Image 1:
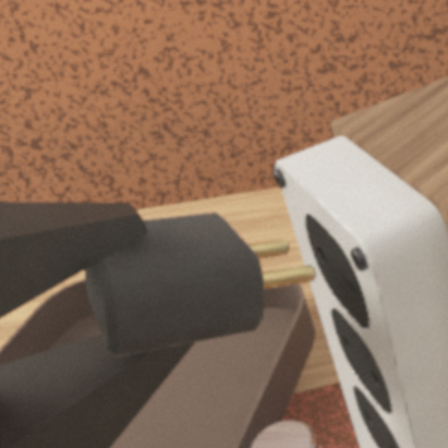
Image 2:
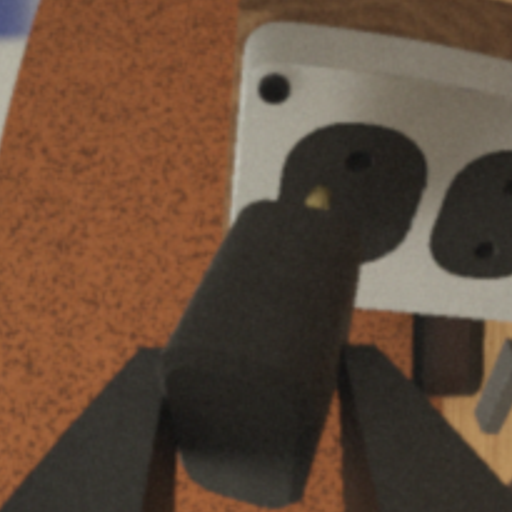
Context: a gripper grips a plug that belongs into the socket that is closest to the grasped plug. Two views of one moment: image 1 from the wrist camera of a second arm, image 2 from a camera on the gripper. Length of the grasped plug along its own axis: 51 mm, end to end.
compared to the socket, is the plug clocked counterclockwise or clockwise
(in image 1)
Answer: counterclockwise
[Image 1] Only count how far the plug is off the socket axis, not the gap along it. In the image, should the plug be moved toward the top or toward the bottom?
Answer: Bottom
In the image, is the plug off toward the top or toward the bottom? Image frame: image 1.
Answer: Top
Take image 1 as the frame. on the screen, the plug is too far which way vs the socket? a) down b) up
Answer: b
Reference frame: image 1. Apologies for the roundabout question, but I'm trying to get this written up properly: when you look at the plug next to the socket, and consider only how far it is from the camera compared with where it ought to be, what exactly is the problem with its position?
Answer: It's too close to the camera
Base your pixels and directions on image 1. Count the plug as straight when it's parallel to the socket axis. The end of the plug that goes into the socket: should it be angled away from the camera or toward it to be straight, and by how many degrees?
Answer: Toward the camera, 10°
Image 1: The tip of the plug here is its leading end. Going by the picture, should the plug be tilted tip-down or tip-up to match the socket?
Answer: tip-up
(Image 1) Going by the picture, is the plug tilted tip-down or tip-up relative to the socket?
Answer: tip-down
